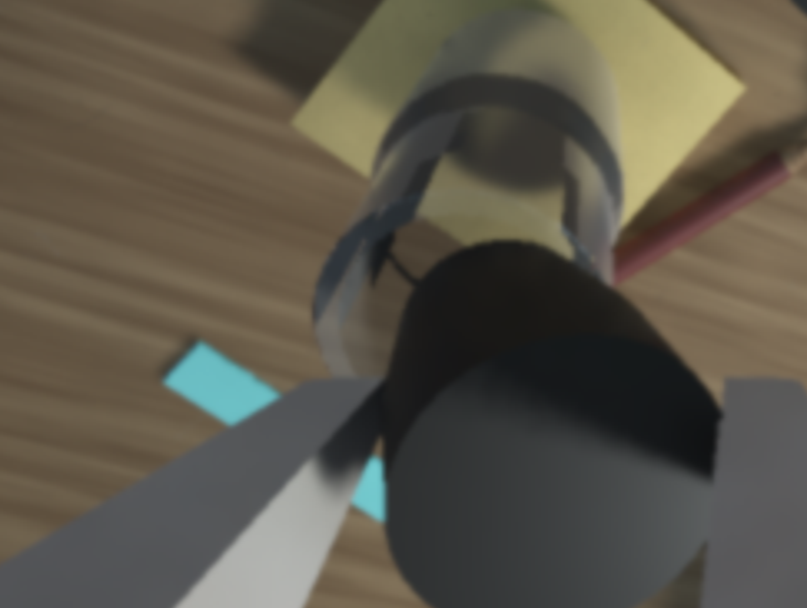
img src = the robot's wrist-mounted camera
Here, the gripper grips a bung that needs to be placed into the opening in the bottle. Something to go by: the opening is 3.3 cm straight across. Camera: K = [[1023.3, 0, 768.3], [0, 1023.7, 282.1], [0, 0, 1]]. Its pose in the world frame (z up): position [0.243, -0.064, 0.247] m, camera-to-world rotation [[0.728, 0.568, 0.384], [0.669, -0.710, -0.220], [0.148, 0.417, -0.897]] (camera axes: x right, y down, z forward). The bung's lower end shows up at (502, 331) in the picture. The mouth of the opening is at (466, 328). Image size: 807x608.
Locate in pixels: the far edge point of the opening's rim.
(444, 429)
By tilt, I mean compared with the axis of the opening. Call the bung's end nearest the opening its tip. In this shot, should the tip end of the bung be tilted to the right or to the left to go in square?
It should be tilted to the right.
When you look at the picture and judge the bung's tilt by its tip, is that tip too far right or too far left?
The tip is too far left.
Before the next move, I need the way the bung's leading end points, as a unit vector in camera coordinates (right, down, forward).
[-0.39, -0.36, 0.85]
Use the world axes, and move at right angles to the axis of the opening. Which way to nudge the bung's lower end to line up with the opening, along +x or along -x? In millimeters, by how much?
2.6 mm -x
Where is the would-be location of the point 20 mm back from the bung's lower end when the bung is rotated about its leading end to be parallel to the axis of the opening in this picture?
(487, 412)
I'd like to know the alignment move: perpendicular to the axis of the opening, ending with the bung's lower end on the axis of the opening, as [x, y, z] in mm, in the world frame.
[-2.6, -5.3, 0.0]
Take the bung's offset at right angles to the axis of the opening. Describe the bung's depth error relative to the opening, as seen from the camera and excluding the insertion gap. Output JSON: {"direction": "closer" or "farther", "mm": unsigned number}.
{"direction": "closer", "mm": 3.7}
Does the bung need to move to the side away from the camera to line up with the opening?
Yes
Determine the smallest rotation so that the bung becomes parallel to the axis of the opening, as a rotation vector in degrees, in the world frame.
[11, -9, 0]
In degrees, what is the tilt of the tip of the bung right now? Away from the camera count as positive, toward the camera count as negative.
+6°
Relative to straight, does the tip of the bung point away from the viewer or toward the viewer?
away
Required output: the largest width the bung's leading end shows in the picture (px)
202
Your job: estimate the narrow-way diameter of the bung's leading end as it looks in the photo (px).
176
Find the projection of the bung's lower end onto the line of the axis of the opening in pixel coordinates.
(461, 349)
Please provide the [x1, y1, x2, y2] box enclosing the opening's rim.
[338, 214, 589, 431]
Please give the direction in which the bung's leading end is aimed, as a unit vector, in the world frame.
[-0.16, -0.19, -0.97]
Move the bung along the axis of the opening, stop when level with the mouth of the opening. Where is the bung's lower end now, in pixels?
(506, 311)
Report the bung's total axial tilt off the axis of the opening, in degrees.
14
